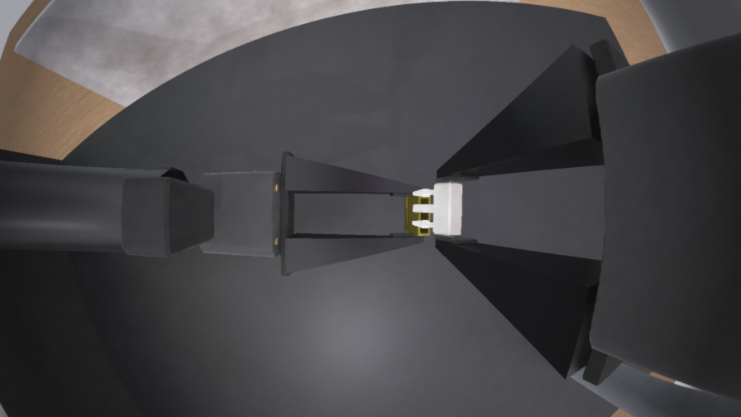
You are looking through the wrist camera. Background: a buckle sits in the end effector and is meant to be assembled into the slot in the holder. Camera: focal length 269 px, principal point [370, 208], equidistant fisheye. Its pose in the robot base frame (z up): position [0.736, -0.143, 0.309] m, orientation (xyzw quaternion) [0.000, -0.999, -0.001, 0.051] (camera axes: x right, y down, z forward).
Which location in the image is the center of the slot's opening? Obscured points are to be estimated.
[424, 215]

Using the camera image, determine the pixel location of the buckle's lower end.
[416, 208]

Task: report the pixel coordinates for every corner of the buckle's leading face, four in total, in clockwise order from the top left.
[412, 191], [420, 192], [419, 224], [412, 224]

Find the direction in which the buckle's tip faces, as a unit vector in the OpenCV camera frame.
[-0.28, -0.01, 0.96]

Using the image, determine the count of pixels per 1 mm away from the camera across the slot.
1.4

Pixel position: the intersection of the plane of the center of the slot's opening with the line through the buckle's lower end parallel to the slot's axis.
[414, 208]

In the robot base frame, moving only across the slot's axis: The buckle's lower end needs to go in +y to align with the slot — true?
Yes

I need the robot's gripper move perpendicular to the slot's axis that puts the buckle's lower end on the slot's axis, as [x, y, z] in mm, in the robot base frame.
[-7.0, 4.9, 0.0]

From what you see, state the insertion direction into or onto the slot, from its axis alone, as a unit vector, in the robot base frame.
[0.00, 0.00, -1.00]

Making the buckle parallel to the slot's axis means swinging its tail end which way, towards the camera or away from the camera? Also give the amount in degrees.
10 degrees towards

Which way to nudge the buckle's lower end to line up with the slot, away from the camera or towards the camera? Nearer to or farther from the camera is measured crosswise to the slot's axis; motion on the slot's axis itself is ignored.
Away

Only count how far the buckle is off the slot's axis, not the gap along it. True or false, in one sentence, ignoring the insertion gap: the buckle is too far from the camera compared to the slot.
False, it is not too far from the camera.

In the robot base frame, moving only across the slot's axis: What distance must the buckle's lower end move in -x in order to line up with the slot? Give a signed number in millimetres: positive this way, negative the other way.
7
